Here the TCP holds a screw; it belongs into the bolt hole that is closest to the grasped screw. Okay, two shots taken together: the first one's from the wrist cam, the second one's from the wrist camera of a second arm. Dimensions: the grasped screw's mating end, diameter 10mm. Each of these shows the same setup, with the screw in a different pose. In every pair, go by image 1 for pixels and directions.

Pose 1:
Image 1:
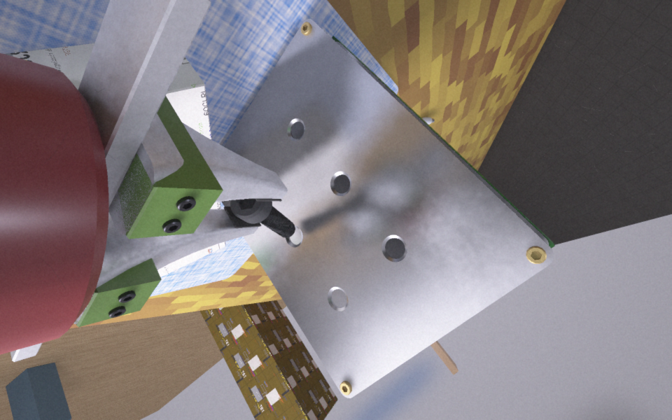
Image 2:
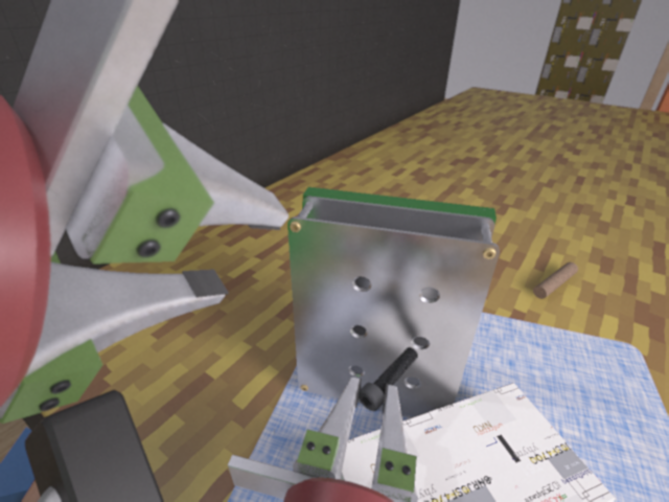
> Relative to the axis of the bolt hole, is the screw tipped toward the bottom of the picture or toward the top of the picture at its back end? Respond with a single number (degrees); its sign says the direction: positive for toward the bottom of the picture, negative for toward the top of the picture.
-16
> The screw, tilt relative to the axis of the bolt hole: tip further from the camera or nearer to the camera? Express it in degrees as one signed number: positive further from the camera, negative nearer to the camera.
24
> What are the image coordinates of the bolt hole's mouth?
(293, 236)
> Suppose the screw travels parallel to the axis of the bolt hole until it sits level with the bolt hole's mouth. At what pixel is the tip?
(296, 228)
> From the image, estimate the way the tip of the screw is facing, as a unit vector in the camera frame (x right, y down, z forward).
[0.18, 0.31, 0.93]

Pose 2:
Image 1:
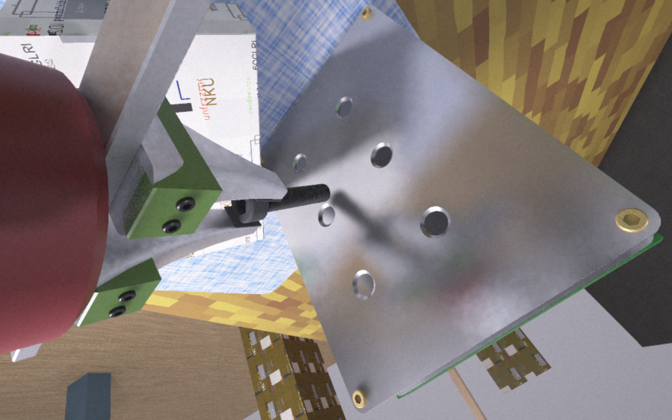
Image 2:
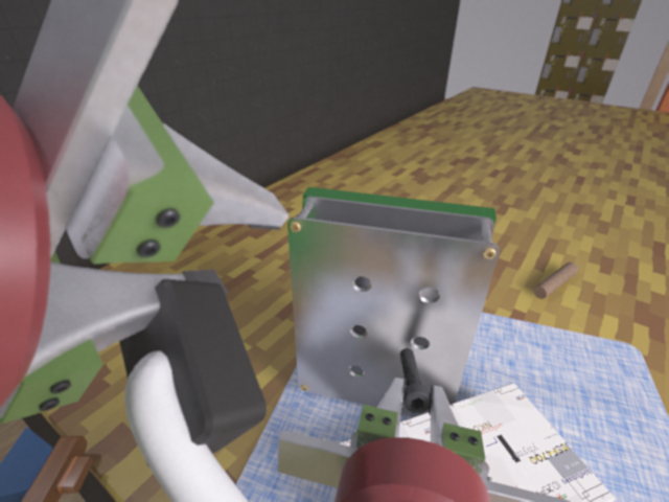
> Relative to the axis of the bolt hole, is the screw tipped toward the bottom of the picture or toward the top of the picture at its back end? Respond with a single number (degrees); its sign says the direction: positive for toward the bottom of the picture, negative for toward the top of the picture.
18
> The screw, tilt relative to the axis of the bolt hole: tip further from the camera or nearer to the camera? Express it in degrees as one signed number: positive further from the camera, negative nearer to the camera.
7
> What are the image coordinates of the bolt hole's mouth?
(326, 215)
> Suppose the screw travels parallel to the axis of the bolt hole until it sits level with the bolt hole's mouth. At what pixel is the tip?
(330, 194)
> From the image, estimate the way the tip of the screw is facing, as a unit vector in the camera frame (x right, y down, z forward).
[0.64, -0.13, 0.76]
